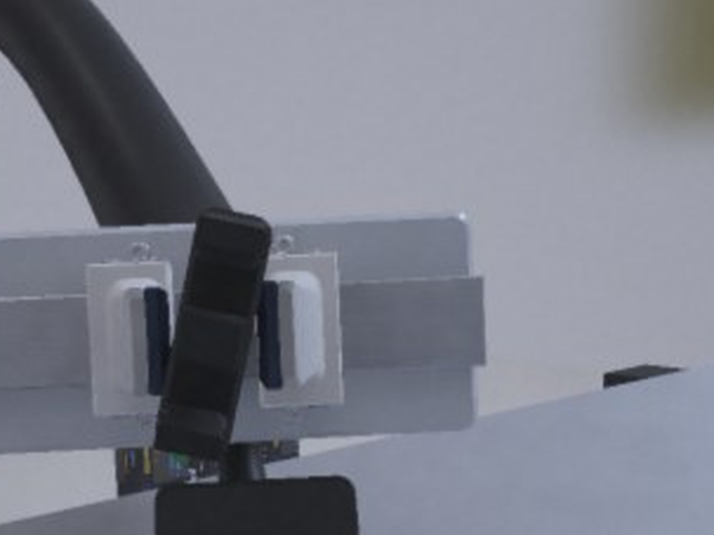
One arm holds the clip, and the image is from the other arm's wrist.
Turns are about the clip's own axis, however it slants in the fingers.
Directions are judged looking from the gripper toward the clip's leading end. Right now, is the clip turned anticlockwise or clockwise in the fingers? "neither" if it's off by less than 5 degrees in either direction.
anticlockwise
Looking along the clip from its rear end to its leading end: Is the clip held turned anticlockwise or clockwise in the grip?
anticlockwise
